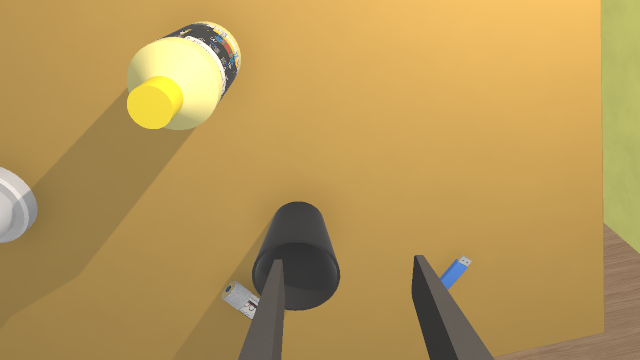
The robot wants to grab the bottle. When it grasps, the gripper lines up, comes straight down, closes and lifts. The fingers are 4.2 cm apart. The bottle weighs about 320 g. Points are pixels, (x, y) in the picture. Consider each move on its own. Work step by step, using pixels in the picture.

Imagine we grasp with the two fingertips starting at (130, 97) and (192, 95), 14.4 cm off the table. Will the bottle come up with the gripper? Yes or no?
Way in: clear.
The fingers overlap it by 2.7 cm from their tips.
Width at the pads: 2.7 cm
Once gripped, the pads press on it head-on.
Weight: about 320 g
Center of mass: (189, 72), 0.0 cm horizontally from the middle of where it's gripped
The pads can hold that.
Answer: Yes

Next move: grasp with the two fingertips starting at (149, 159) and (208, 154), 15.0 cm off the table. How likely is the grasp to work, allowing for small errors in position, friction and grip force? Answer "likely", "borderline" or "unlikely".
Way in: clear.
Between the pads: nothing. They close 2.0 cm to the side of it.
Answer: unlikely

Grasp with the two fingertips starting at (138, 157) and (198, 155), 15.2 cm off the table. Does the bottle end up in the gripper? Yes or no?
Way in: clear.
Between the pads: nothing. They close 1.9 cm to the side of it.
Answer: No

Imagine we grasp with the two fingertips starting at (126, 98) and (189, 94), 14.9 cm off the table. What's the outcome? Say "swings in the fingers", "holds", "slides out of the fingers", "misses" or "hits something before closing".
Way in: clear.
The fingers overlap it by 2.2 cm from their tips.
Width at the pads: 2.7 cm
Once gripped, the pads press on it head-on.
Weight: about 320 g
Center of mass: (189, 72), 0.2 cm horizontally from the middle of where it's gripped
The pads can hold that.
Answer: holds

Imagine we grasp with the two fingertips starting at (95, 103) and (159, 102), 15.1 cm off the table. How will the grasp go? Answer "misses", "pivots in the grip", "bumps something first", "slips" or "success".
Way in: a finger hits the bottle at (149, 100).
Answer: bumps something first

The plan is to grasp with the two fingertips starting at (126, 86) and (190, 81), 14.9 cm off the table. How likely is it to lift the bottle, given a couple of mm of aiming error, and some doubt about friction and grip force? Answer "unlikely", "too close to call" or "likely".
Way in: clear.
The fingers overlap it by 2.3 cm from their tips.
Width at the pads: 2.7 cm
Once gripped, the pads press on it head-on.
Weight: about 320 g
Center of mass: (189, 72), 0.9 cm horizontally from the middle of where it's gripped
The pads can hold that.
Answer: likely
